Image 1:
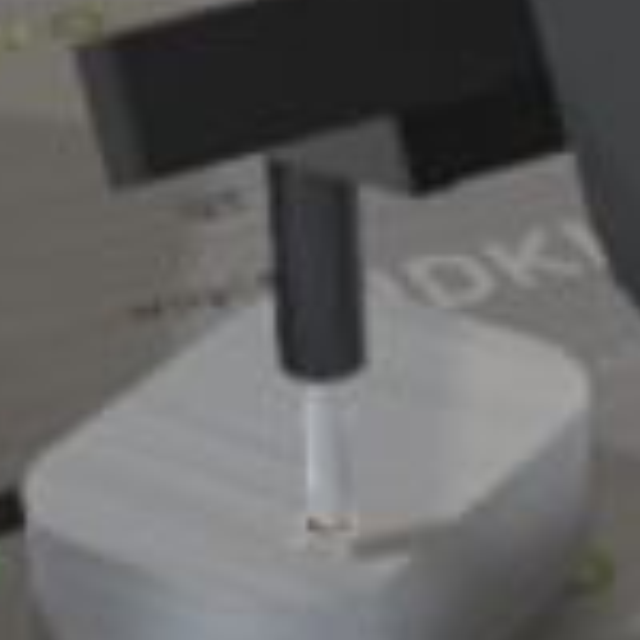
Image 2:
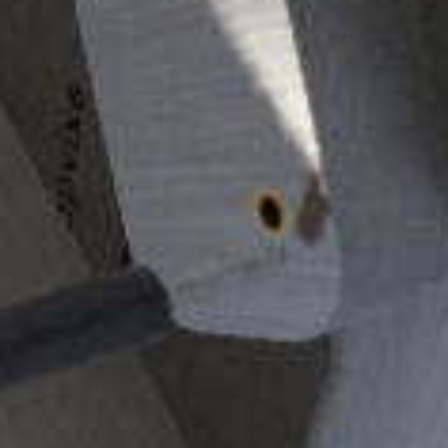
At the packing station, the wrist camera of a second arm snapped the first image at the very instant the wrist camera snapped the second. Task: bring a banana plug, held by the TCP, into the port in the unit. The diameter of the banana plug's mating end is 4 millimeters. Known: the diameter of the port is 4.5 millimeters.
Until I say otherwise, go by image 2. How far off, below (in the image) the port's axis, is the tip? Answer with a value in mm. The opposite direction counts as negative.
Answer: 5.3
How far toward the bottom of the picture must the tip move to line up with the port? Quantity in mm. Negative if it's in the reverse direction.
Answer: -5.3
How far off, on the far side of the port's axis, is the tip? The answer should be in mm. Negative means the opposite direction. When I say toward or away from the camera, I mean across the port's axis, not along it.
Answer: -2.8
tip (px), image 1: [331, 521]
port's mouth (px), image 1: [328, 521]
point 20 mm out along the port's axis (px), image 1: [319, 344]
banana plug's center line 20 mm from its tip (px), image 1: [322, 341]
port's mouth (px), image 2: [271, 212]
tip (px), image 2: [275, 259]
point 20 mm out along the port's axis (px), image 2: [134, 255]
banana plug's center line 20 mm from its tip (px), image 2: [134, 306]
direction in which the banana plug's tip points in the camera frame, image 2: [0.88, -0.22, 0.43]
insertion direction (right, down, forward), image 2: [0.88, -0.22, 0.43]
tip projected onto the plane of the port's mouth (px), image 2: [300, 251]
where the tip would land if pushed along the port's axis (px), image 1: [333, 555]
